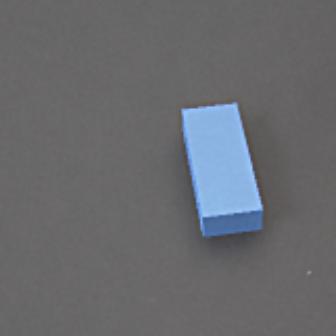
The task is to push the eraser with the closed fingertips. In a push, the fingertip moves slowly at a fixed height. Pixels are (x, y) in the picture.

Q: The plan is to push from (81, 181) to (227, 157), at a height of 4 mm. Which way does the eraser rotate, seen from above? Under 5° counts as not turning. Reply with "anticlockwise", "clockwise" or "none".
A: clockwise
